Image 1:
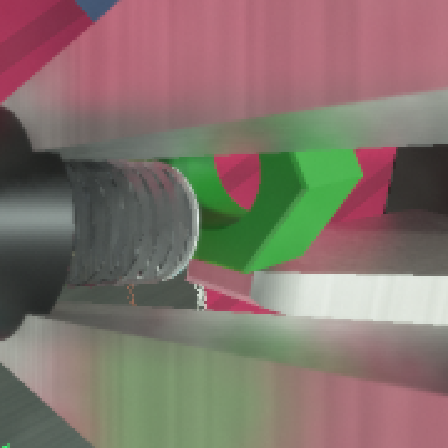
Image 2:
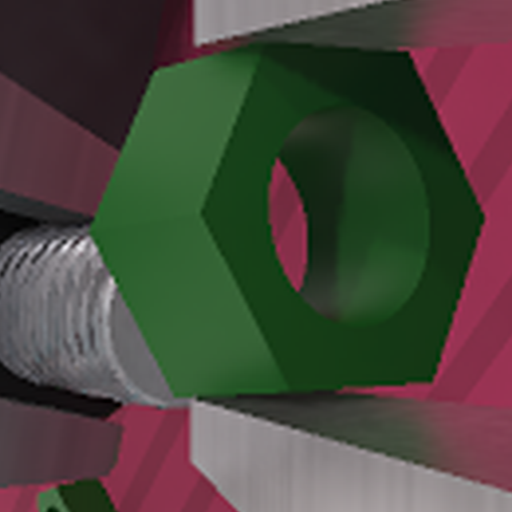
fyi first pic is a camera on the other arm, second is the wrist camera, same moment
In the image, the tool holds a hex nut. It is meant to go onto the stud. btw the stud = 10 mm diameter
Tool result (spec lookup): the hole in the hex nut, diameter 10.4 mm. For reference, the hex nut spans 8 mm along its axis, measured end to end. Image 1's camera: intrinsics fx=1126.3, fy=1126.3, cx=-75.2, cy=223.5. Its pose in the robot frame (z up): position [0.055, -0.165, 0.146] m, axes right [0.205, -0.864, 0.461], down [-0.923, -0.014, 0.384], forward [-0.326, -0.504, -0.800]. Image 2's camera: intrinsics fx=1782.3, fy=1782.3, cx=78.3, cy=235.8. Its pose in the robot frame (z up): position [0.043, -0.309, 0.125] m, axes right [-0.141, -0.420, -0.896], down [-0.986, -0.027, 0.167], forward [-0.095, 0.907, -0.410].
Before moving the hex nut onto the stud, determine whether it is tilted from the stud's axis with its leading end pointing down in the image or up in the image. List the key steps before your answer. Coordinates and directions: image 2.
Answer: Leading end at [232, 234]
10 mm back along its center line: [375, 211]
If it were straight, that would be at [352, 237]
The difference has a component of 28.1 px up in the image
At about 21.88 px/mm, that's 28.1 / 21.88 = 1.3 mm
Its rear end leans asin(1.3 / 10) = 7° that way, so its leading end points down in the image
So: Down
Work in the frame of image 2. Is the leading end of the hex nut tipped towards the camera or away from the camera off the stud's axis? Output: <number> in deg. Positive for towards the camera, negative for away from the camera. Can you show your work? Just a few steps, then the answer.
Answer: Leading end at [232, 234]
10 mm back along its center line: [375, 211]
If it were straight, that would be at [352, 237]
The difference has a component of 23.4 px away from the camera
At about 17.66 px/mm, that's 23.4 / 17.66 = 1.3 mm
Its rear end leans asin(1.3 / 10) = 7° that way, so its leading end points towards the camera
So: +7
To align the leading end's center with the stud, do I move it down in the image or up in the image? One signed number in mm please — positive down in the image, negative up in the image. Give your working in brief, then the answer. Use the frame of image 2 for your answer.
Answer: Leading end at [232, 234], stud at [183, 318]
Gap along the axis ≈ 4.5 mm
Pushed straight on, it lands at [185, 232]
Its miss has a component of 85.3 px up in the image
Scale that way ≈ 19.0 px/mm
Offset = 85.3 / 19.0 = 4.5 mm
So: +4.5
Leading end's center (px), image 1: [205, 168]
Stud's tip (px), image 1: [157, 221]
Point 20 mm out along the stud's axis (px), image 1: [316, 220]
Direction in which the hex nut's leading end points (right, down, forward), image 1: [-0.76, 0.16, -0.63]
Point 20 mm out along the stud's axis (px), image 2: [428, 344]
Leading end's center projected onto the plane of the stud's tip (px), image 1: [165, 167]
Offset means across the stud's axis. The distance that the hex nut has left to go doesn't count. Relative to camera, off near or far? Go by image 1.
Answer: Near
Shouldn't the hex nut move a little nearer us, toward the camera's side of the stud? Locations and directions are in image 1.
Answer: No
